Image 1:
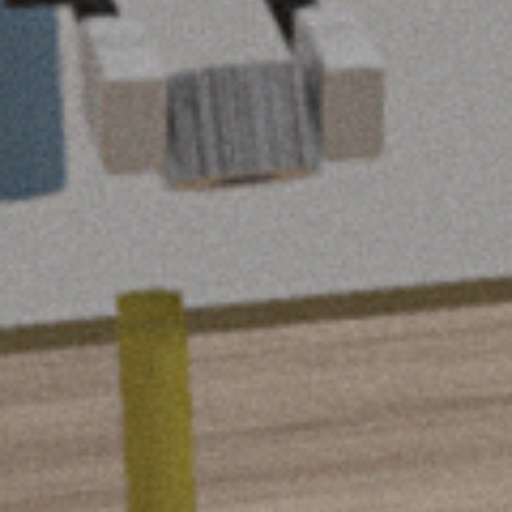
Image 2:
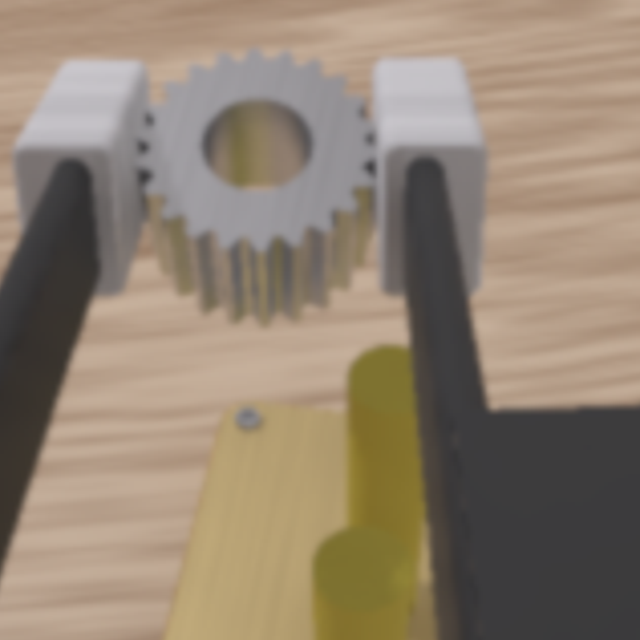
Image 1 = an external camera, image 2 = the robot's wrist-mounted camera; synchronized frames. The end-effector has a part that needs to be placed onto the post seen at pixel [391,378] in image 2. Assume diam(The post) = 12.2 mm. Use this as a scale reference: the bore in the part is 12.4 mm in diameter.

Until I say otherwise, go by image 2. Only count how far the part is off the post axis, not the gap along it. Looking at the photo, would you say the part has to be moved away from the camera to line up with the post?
No

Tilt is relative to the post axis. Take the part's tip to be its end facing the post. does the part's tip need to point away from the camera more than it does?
no

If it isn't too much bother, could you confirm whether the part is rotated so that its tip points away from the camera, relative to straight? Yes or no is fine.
Yes

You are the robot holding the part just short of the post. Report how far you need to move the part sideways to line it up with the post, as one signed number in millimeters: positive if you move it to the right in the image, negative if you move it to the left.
+16.6 mm
